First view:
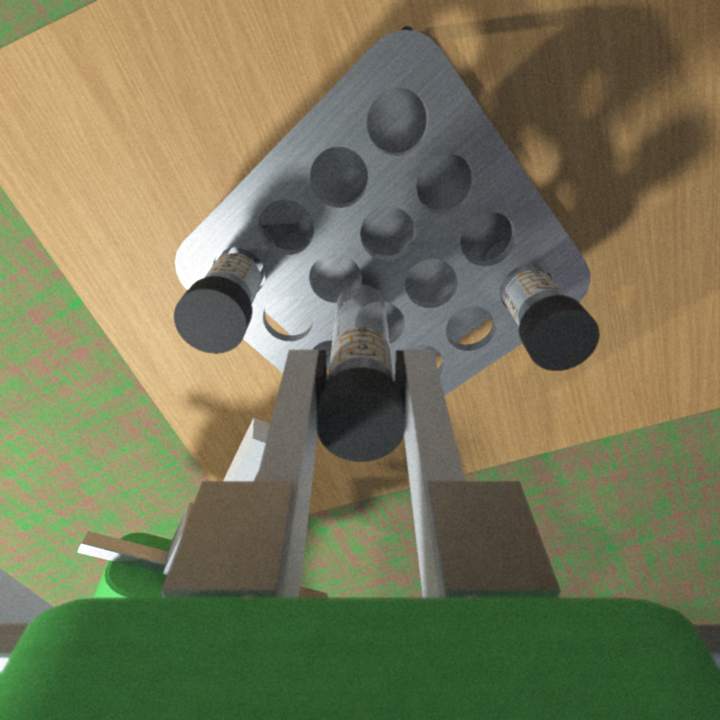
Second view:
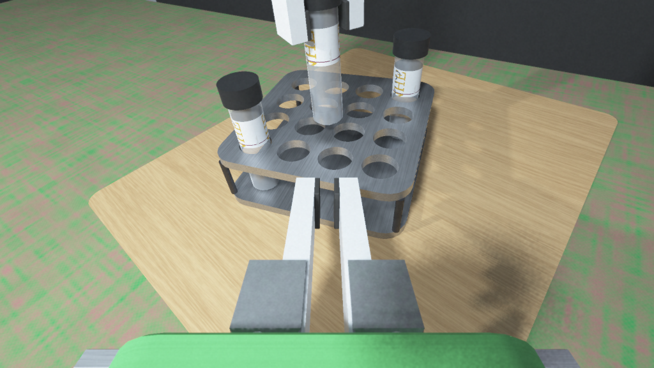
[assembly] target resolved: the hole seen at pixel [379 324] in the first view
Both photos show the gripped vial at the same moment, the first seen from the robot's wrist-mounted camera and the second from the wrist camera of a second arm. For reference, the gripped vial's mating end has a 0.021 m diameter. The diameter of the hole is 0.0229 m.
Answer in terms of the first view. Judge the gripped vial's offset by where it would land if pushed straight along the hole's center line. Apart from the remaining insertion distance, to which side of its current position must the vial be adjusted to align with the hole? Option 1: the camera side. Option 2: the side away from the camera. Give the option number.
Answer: 2

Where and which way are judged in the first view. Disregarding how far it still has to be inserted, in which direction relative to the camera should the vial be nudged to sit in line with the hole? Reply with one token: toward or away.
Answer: away

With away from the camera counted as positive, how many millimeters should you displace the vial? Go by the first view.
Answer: 13 mm

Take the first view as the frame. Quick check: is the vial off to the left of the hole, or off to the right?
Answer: It's off to the left.
